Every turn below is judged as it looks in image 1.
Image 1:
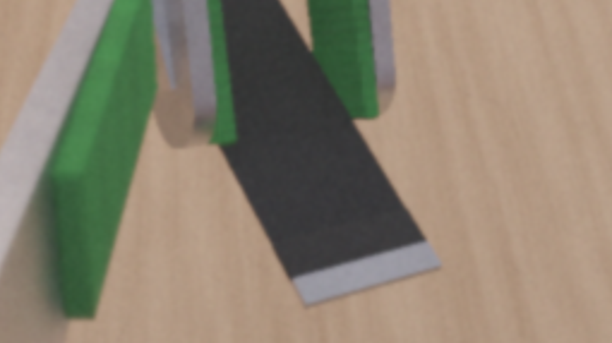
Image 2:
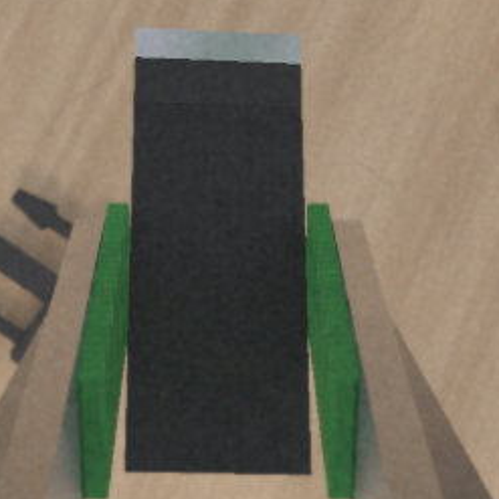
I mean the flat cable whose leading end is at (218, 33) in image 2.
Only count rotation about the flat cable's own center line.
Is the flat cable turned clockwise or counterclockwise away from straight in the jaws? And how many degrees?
counterclockwise, 4.9 deg
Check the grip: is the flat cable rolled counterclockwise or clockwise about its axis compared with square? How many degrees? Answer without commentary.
counterclockwise, 4.9 deg
